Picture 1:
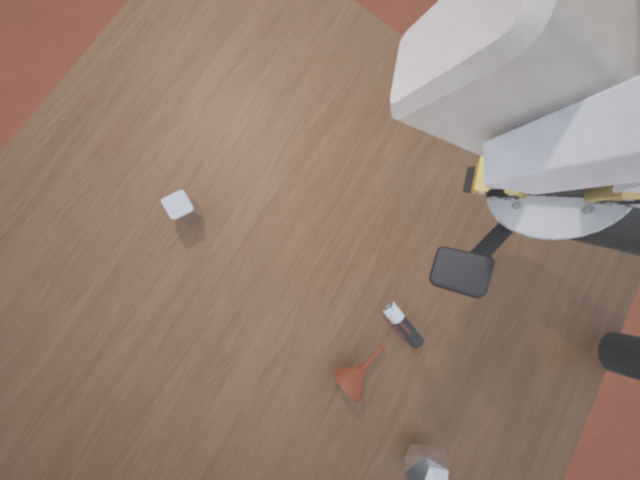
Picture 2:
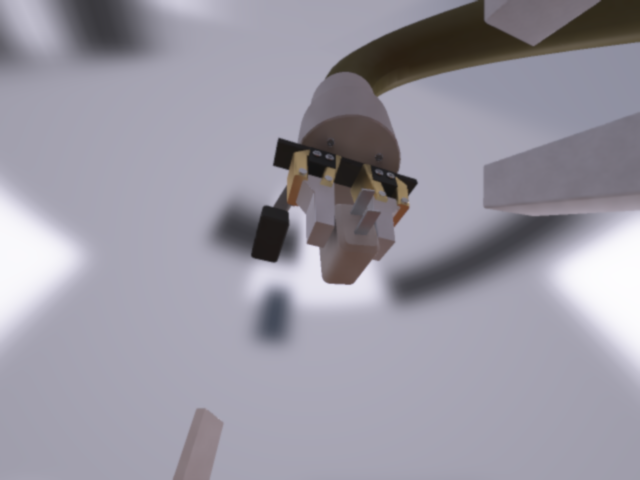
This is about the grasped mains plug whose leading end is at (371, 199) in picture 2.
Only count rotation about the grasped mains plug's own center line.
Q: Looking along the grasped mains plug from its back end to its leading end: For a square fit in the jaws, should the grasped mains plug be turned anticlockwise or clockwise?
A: Anticlockwise

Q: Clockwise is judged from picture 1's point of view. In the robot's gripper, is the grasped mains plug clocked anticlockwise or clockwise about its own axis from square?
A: Clockwise

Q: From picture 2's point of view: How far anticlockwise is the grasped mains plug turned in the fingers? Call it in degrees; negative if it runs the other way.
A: 8

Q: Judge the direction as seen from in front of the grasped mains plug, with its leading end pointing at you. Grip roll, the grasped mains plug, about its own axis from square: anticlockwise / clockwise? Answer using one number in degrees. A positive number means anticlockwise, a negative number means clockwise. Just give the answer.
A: 8
